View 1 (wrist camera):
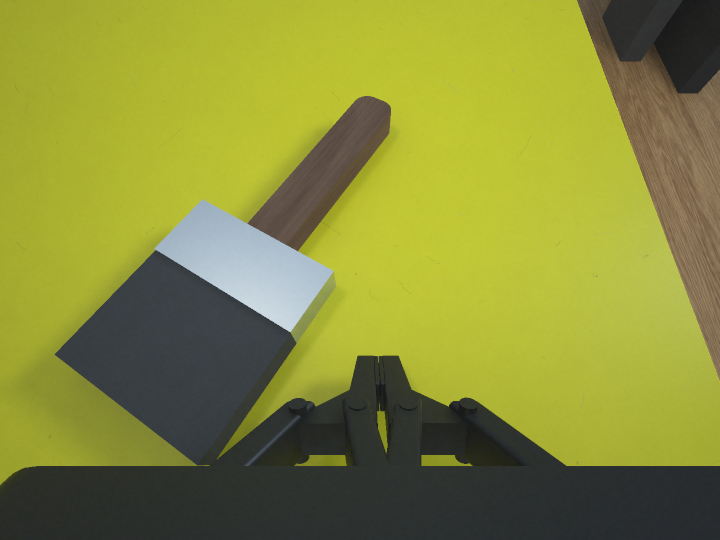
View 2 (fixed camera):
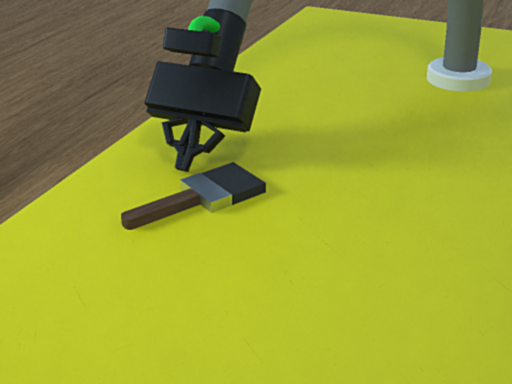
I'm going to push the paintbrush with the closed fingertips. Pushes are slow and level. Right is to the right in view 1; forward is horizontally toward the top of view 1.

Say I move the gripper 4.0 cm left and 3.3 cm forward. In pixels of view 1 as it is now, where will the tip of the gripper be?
(268, 277)

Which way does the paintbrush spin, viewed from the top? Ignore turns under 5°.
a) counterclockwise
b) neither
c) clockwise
b

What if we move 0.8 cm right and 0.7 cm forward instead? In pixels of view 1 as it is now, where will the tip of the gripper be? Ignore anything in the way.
(402, 347)
